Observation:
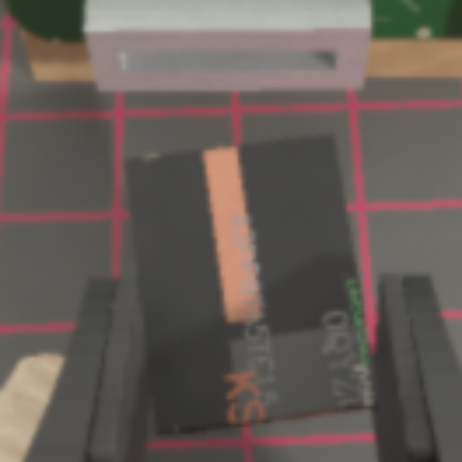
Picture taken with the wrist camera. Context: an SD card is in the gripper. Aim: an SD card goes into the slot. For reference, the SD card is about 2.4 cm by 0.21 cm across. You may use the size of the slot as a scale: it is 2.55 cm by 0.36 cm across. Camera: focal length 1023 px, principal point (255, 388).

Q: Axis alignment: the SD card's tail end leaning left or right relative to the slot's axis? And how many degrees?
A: Right, 8 deg
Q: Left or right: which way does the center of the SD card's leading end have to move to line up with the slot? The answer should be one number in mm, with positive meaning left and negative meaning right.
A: 0.0
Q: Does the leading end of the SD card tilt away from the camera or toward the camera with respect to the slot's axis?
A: Toward
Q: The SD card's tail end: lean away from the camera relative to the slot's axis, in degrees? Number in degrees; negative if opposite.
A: 8
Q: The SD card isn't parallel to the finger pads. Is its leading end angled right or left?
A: Left
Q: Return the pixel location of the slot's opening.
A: (229, 61)
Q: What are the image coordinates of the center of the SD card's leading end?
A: (229, 149)
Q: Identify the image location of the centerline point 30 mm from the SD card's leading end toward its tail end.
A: (265, 403)
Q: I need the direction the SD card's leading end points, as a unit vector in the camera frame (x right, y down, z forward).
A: [-0.14, -0.96, 0.23]
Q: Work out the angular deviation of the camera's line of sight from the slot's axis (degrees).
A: 50 deg
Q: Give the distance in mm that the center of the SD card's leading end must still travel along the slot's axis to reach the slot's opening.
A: 12.5 mm
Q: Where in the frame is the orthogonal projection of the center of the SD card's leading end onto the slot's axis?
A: (229, 149)
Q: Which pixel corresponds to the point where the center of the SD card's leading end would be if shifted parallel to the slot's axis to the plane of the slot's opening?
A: (229, 60)
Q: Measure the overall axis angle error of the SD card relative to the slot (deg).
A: 11 deg
